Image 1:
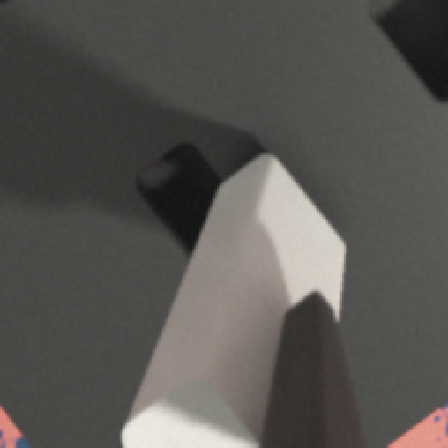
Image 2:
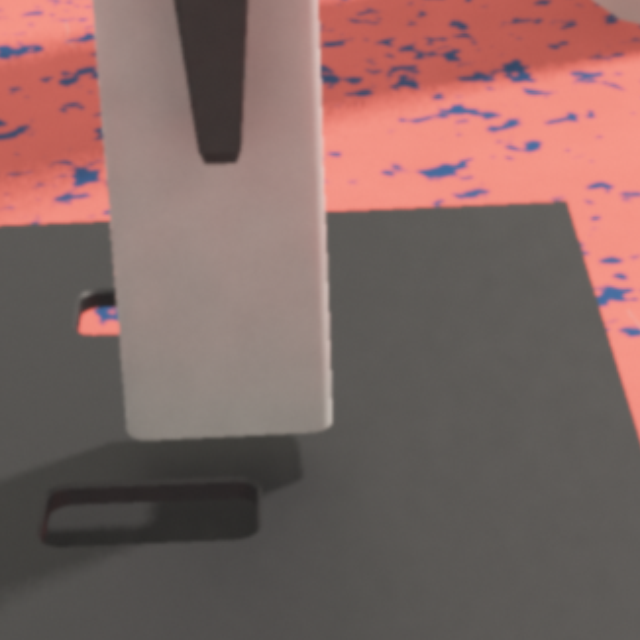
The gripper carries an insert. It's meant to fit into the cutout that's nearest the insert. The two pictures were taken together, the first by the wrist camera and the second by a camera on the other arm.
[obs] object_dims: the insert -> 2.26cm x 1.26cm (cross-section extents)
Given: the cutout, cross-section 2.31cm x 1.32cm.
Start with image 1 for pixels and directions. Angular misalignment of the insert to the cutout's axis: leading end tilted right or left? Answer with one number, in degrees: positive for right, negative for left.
2
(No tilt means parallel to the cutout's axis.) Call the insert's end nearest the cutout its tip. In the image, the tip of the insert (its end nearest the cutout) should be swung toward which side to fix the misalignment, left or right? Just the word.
left
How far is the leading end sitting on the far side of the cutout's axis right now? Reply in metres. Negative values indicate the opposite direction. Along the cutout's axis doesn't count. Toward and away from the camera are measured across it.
-0.005
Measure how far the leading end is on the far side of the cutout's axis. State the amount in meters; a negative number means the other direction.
-0.005
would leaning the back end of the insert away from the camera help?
no
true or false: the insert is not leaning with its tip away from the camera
true
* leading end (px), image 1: (281, 221)
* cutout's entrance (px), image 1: (198, 211)
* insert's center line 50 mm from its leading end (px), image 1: (232, 428)
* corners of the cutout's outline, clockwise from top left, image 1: (129, 182), (187, 138), (266, 240), (208, 283)
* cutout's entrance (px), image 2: (150, 510)
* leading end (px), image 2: (229, 406)
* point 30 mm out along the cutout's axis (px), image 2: (131, 254)
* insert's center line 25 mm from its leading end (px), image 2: (217, 204)
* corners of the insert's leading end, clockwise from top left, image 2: (129, 383), (327, 374), (332, 431), (126, 441)
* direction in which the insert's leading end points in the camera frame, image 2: [0.04, 0.87, 0.49]
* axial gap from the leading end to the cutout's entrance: 0.006 m
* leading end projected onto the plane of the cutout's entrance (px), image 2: (231, 452)
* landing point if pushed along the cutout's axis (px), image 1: (283, 206)
